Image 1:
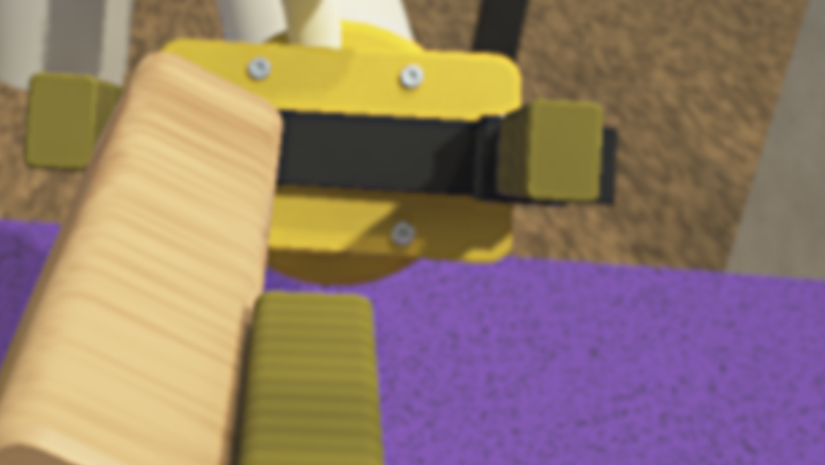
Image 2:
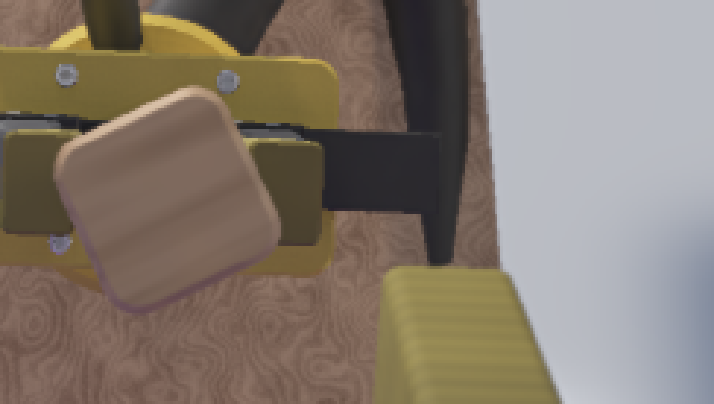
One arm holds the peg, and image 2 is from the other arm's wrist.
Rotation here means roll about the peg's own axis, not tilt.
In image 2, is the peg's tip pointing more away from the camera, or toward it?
Toward

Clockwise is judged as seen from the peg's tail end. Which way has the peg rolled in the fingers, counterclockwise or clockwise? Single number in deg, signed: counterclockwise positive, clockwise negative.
-27

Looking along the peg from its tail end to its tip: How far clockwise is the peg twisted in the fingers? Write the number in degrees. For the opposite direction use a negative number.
27

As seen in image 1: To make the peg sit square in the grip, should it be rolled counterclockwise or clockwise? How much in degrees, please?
Counterclockwise, 27 degrees
